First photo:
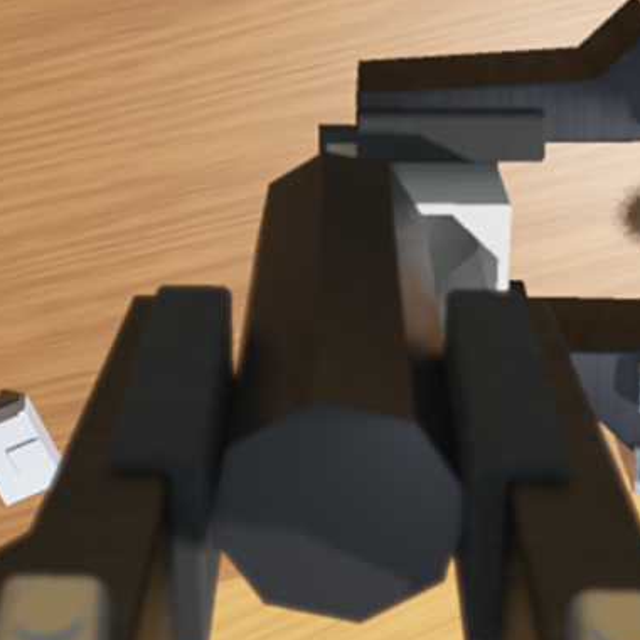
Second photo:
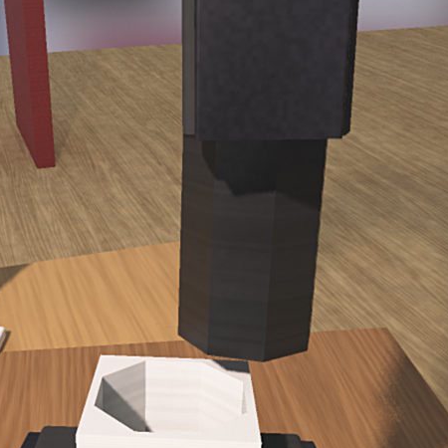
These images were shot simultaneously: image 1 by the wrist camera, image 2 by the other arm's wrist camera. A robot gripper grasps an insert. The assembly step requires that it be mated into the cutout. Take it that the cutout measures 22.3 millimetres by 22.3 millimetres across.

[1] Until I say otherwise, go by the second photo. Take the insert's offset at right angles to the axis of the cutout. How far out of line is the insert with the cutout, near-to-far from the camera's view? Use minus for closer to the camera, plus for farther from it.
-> +11 mm

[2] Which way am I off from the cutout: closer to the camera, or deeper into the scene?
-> Deeper into the scene.

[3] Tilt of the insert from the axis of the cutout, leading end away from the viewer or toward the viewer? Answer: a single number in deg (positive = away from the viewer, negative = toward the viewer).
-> 0
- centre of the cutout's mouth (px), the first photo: [416, 288]
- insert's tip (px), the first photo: [339, 228]
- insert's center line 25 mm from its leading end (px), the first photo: [338, 326]
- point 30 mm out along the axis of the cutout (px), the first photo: [432, 415]
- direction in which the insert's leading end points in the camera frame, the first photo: [0.05, -0.28, 0.96]
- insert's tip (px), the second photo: [244, 332]
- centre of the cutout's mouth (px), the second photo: [171, 393]
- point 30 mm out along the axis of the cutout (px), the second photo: [175, 199]
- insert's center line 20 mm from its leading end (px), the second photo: [252, 212]
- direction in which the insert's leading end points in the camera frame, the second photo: [-0.01, 0.95, 0.31]
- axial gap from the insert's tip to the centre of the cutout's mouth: 6 mm
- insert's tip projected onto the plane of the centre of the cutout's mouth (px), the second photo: [243, 365]
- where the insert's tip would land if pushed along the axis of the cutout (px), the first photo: [339, 210]

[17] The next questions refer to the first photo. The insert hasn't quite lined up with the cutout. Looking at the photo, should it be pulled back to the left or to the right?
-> It should be pulled back to the right.

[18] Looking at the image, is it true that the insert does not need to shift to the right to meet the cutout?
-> No
